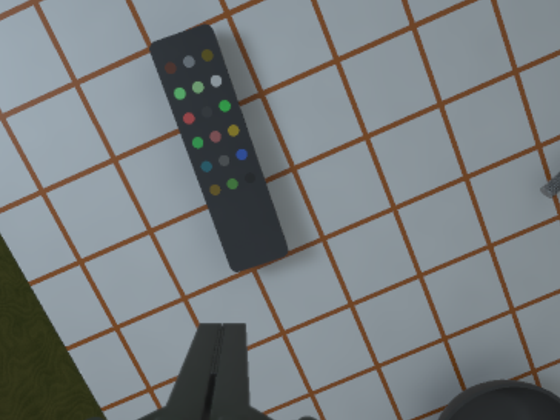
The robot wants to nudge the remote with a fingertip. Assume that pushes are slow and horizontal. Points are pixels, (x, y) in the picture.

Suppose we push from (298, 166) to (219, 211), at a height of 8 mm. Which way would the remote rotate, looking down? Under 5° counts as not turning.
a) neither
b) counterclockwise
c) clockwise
c
